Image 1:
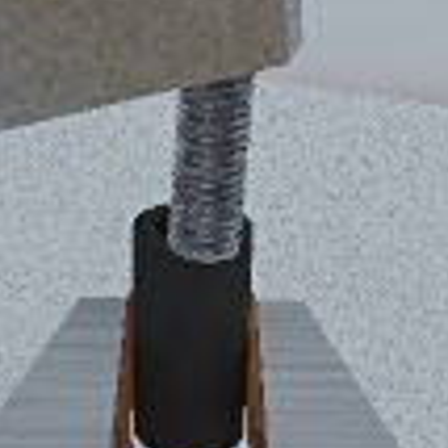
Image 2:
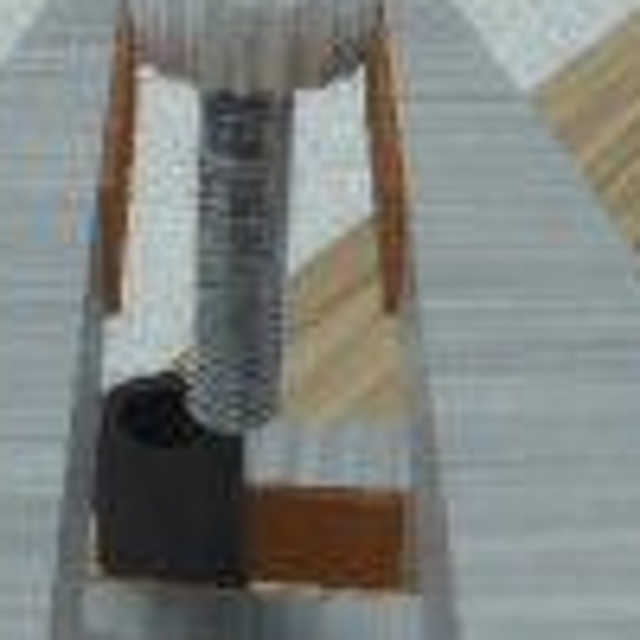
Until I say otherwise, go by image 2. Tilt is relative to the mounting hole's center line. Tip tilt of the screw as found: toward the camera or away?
As found, the tip is tilted 3° toward the camera.

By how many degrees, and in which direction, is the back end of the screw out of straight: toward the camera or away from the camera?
3°, away from the camera

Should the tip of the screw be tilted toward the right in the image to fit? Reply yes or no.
yes

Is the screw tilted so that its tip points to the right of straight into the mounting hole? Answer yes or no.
no

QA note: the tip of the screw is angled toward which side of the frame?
Left

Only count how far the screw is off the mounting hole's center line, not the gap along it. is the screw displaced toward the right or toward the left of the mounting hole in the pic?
toward the right
